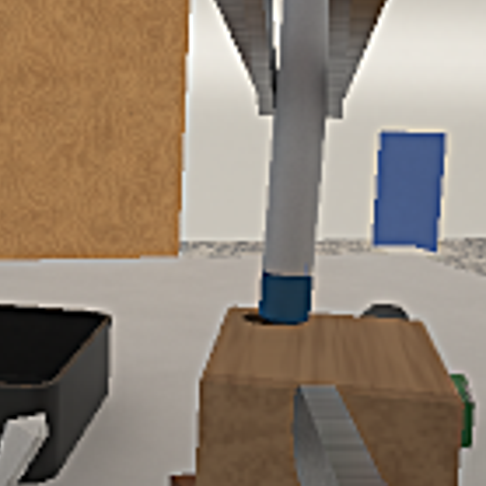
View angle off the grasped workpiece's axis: 77°
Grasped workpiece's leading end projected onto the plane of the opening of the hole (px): (283, 320)
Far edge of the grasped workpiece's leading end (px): (283, 314)
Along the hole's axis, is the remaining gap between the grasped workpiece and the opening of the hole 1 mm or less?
Yes
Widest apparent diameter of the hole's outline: 53 px
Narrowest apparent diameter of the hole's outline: 12 px
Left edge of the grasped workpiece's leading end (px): (262, 317)
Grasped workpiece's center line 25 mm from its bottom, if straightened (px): (289, 228)
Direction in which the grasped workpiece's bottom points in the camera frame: [-0.06, 0.99, 0.14]
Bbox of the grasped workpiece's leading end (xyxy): [262, 314, 305, 324]
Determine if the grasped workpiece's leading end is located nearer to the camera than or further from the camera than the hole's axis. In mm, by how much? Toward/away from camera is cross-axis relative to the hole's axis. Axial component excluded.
Can't tell exactly from this view: probably between 12 mm nearer and 6 mm further. A closer look or another angle would help.
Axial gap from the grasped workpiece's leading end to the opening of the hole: 0 mm
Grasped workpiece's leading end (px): (283, 319)
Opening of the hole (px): (268, 318)
